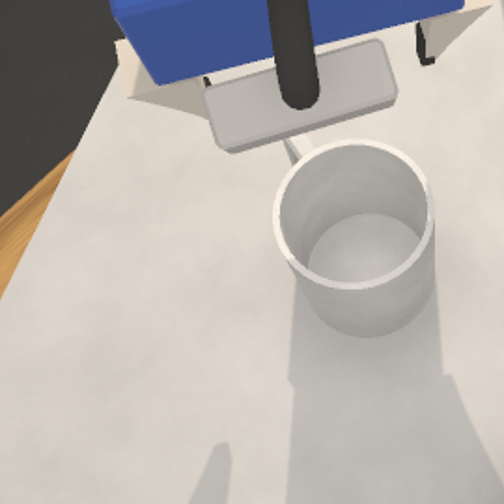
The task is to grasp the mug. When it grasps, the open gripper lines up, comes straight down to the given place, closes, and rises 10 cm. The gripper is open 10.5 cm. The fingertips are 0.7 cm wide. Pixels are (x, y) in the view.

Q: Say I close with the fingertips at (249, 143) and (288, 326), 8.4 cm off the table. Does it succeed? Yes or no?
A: No
